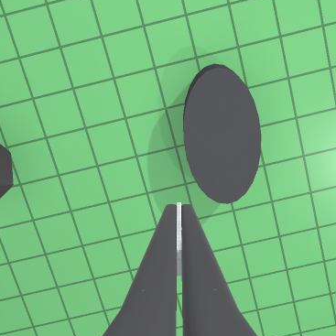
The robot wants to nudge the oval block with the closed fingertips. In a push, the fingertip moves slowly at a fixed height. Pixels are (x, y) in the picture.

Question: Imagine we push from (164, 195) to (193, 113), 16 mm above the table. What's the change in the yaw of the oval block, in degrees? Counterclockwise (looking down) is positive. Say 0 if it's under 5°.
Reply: -17
